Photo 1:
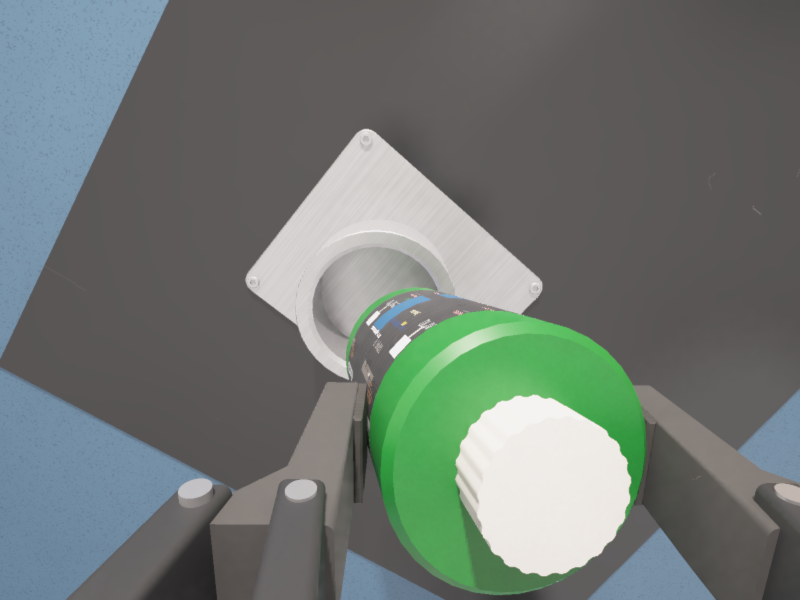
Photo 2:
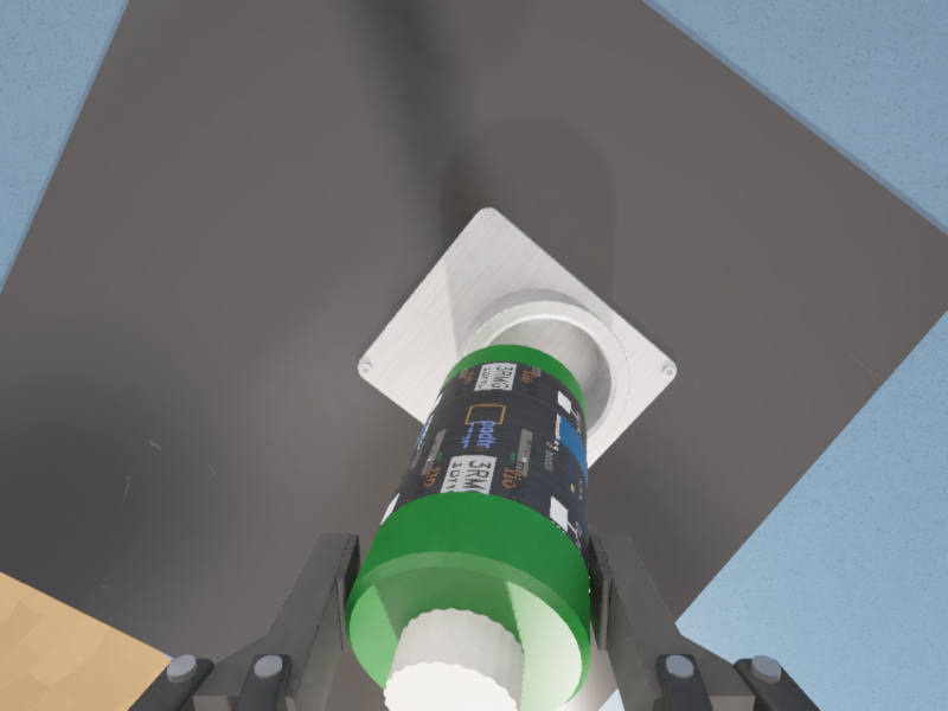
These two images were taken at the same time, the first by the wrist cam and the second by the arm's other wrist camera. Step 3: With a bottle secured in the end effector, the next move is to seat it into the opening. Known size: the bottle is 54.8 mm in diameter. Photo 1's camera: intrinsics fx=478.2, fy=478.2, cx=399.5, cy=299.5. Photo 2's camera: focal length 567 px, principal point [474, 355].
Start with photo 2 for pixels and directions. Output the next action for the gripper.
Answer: Swing the bottle's back end 12° right and 9° closer to the camera, pivoting on its leading end. Shift the bottle 14.6 mm right and 9.4 mm farther from the camera. Then slide it straight in.
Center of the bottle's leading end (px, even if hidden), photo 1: [414, 355]
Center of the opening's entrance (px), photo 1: [376, 311]
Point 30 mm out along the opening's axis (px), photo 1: [373, 334]
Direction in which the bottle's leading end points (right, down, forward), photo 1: [-0.18, -0.09, 0.98]
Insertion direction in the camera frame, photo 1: [-0.01, -0.29, 0.96]
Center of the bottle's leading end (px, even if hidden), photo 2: [511, 408]
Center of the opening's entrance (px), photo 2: [543, 386]
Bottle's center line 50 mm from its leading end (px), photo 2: [494, 495]
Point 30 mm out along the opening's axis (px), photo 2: [552, 410]
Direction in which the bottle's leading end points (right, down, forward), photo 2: [0.17, -0.44, 0.88]
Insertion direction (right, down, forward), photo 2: [0.00, -0.25, 0.97]
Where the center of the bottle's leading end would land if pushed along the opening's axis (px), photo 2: [505, 376]
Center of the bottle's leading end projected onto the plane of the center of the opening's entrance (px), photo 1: [411, 321]

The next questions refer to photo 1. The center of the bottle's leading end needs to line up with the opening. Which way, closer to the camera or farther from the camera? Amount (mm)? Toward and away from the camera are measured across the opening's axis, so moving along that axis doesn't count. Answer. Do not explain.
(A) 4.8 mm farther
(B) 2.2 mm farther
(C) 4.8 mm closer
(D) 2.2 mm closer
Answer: C

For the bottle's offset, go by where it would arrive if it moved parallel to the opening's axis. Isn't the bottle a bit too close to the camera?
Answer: No

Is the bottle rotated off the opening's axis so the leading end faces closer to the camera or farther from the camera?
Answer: Farther
